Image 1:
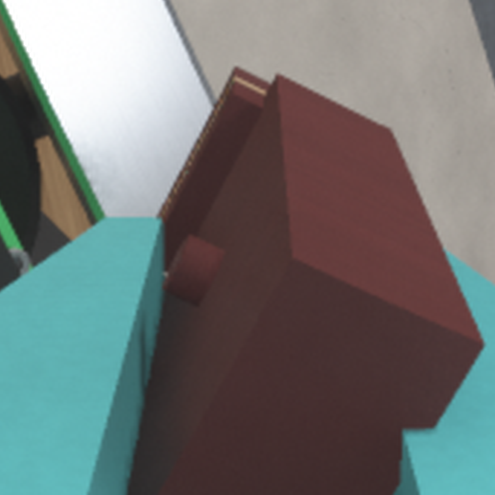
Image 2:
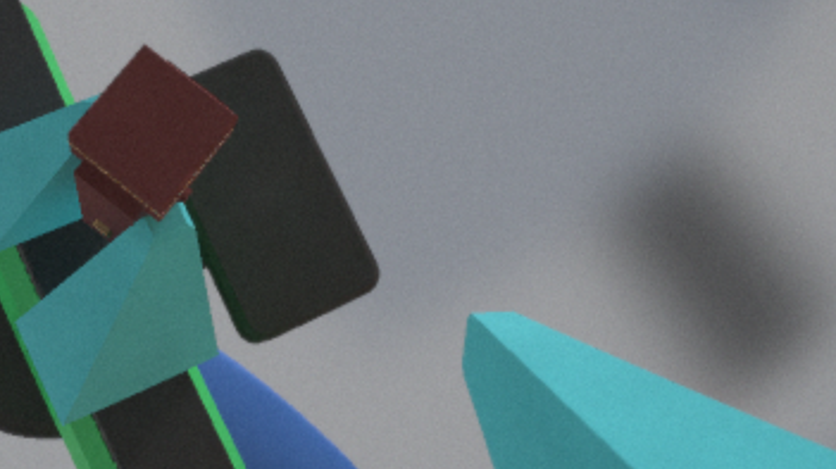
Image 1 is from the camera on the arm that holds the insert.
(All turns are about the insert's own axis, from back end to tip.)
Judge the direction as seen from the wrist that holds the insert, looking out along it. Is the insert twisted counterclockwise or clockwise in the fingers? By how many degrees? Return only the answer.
27° clockwise

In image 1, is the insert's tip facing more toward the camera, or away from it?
Away

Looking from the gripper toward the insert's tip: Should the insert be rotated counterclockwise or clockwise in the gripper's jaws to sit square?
Counterclockwise
